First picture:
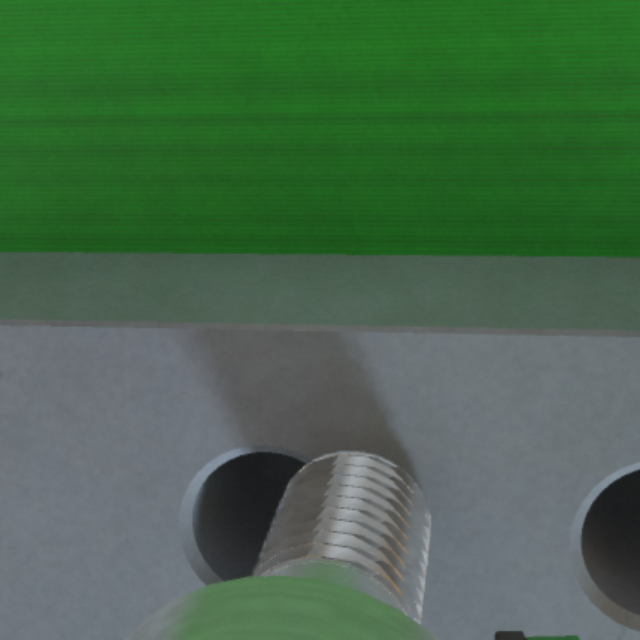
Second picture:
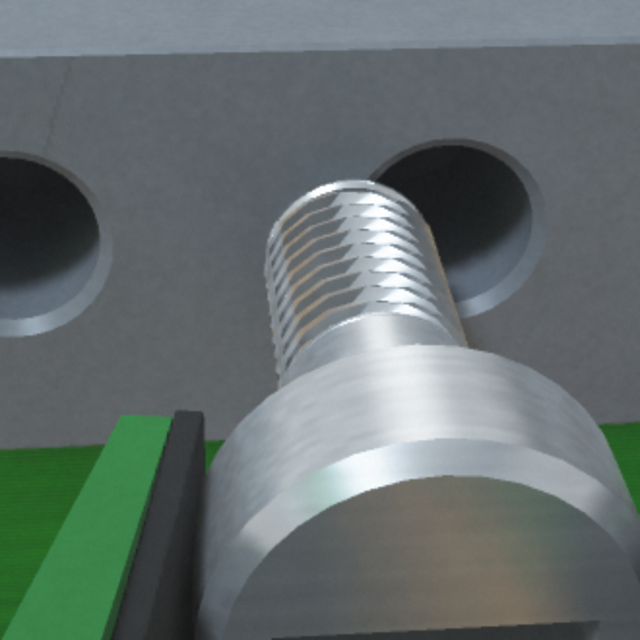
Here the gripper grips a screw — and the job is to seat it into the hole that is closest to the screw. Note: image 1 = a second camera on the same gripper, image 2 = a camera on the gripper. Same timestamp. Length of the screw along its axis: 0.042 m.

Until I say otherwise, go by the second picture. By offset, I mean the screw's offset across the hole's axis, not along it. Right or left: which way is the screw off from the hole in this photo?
It's off to the left.
